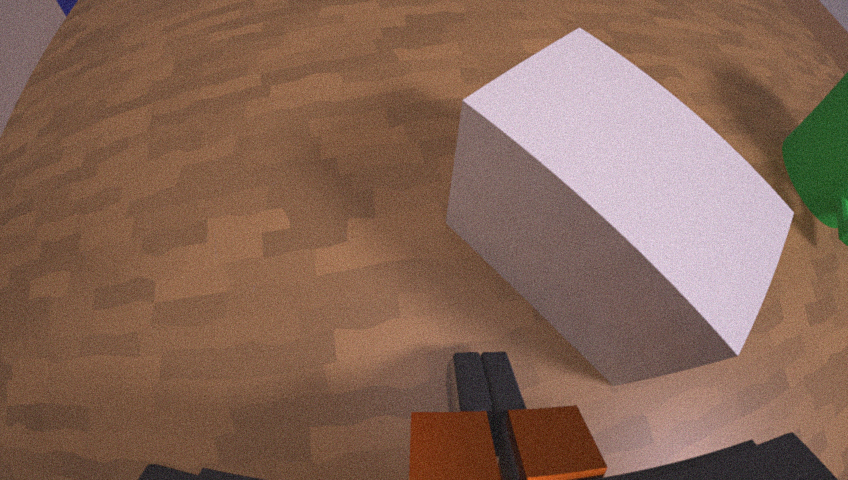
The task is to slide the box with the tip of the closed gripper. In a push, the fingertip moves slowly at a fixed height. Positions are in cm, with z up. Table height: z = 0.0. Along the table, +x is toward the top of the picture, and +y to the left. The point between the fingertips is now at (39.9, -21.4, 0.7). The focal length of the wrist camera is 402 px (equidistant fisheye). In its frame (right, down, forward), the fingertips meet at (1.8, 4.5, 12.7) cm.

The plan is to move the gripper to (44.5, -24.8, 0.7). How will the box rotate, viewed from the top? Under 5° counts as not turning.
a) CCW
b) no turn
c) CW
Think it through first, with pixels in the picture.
The push goes from (478, 375) to (560, 246).
In the picture, it goes mostly up.
The center of mass is at (609, 216). Projected to the push's height, it's at (580, 249).
The push's line passes left of the center of mass.
Pushing up, left of the center of mass, turns it clockwise.
Answer: c
